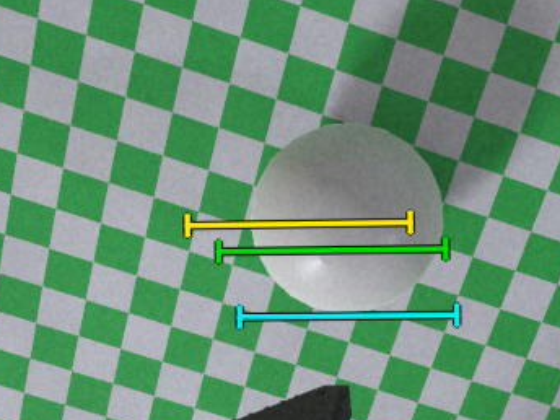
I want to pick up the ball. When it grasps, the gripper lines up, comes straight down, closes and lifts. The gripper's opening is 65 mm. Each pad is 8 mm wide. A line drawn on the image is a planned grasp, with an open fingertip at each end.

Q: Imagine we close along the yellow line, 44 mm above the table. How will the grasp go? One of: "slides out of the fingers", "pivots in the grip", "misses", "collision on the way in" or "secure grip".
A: collision on the way in
